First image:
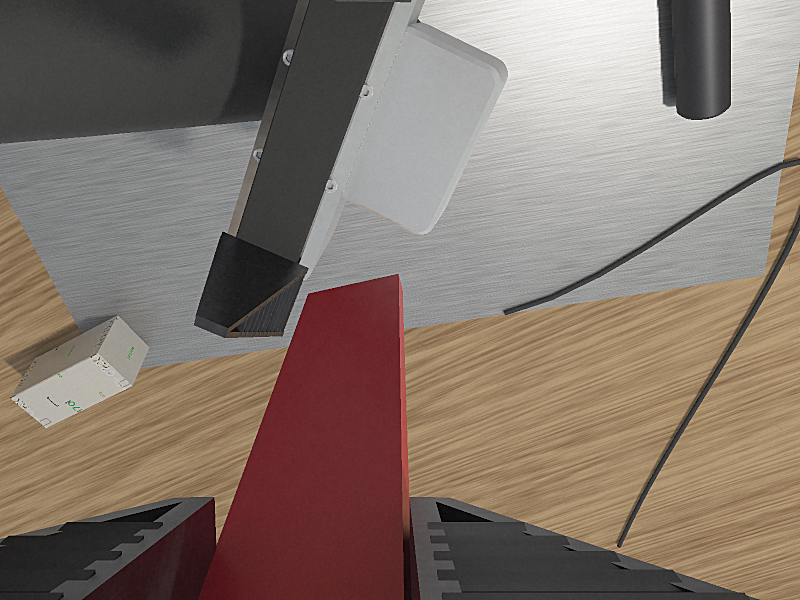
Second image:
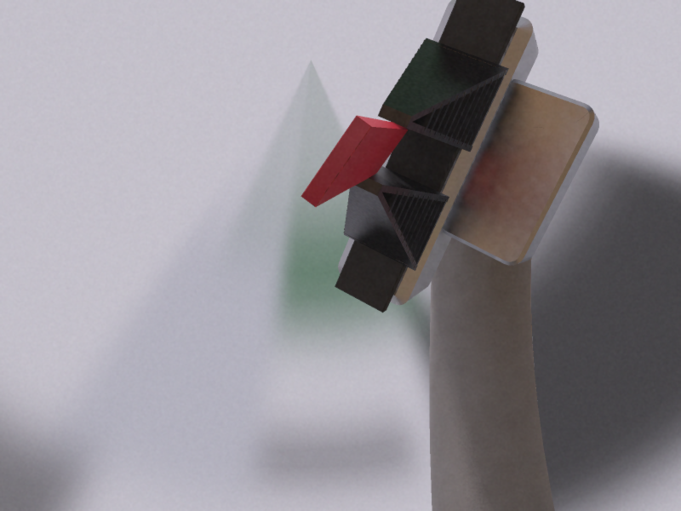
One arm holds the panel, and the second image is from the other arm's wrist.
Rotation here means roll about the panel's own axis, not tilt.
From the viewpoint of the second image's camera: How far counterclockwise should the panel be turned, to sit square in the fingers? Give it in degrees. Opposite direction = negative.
13
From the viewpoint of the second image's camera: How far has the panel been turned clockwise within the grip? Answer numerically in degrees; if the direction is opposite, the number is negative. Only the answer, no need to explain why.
13
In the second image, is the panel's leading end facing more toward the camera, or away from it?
Toward
